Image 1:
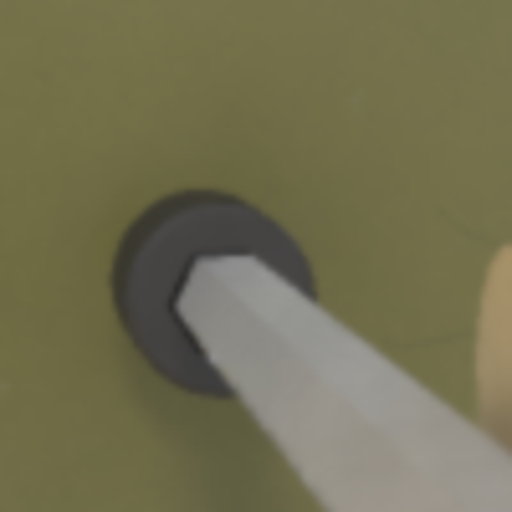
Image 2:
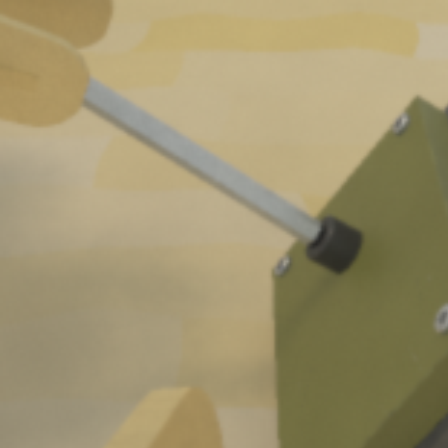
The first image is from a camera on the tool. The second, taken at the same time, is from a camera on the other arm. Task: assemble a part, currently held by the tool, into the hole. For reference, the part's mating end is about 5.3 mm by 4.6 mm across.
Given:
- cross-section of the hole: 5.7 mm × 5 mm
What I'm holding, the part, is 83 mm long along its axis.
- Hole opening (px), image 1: (222, 302)
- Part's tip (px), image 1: (227, 302)
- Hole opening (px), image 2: (318, 236)
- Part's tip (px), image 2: (314, 233)
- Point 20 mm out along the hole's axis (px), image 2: (232, 191)
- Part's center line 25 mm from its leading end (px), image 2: (209, 168)
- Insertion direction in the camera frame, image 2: [0.76, 0.48, 0.44]
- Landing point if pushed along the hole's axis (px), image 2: (318, 236)
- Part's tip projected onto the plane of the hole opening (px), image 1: (224, 299)

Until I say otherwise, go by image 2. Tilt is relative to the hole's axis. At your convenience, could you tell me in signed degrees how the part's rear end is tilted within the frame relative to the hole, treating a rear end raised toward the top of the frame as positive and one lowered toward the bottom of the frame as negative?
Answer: +4°

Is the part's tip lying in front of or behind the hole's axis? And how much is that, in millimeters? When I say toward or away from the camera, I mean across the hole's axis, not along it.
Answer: 0.1 mm in front

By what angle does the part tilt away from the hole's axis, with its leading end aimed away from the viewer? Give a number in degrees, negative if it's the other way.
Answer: -1

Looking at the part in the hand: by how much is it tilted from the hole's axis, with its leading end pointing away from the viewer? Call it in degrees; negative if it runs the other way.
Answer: -1

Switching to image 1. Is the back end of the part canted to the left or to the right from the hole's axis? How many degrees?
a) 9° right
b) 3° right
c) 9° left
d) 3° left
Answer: d

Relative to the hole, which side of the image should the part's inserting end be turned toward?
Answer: Left
